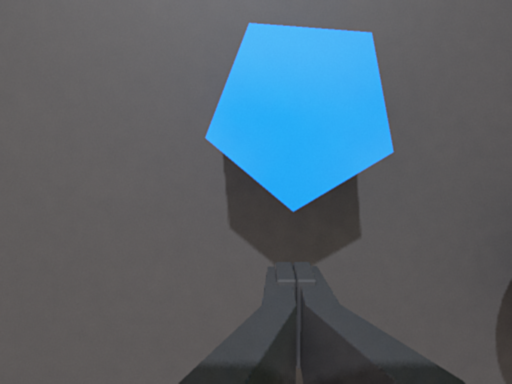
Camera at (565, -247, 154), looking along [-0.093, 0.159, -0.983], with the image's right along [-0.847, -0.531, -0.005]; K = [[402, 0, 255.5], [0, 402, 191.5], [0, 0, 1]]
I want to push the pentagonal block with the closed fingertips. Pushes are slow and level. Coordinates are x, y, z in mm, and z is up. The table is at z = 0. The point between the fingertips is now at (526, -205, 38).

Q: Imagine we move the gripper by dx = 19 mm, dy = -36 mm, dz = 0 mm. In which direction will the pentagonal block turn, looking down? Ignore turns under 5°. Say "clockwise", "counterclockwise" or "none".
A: none
